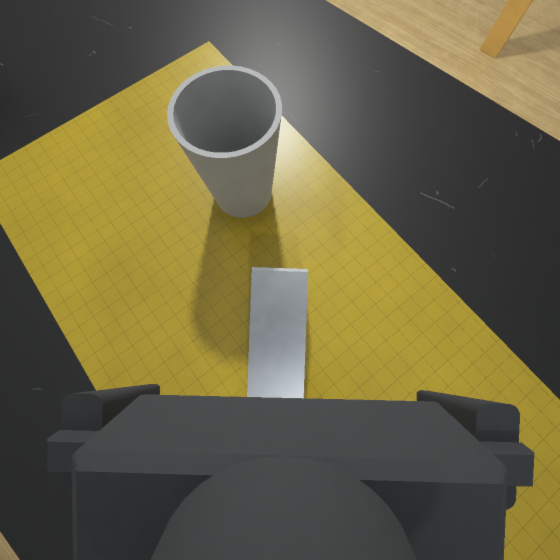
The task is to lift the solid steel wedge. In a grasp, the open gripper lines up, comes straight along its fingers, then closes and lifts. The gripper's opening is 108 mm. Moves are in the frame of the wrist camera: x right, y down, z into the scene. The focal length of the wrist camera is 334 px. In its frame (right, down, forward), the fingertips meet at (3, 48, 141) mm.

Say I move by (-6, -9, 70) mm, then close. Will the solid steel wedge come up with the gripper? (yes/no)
no

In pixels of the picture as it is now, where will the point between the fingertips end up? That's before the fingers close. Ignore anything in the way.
(275, 340)

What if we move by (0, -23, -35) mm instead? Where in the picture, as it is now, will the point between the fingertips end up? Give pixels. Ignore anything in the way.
(289, 358)

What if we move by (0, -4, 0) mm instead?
(287, 384)

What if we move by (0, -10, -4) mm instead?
(287, 372)

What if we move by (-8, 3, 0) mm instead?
(268, 401)
